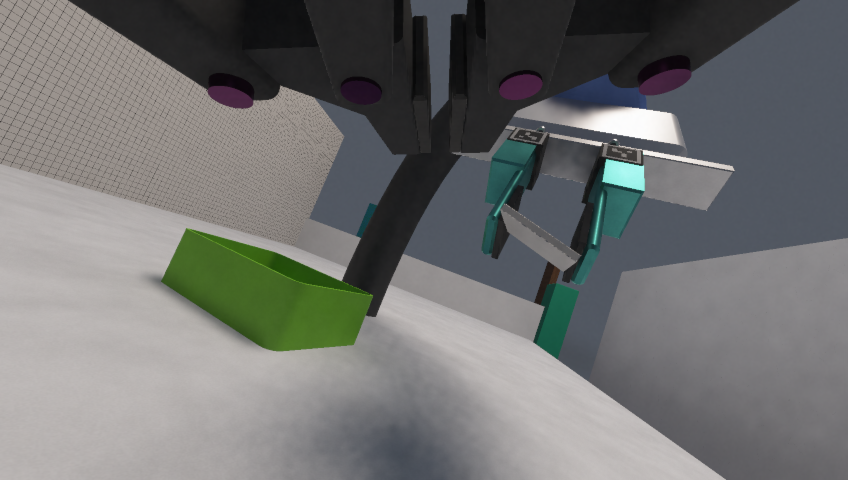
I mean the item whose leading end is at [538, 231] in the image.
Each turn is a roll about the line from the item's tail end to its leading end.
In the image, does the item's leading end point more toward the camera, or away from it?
toward

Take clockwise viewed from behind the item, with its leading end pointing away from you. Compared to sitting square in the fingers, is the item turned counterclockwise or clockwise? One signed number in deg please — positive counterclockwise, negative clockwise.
+20
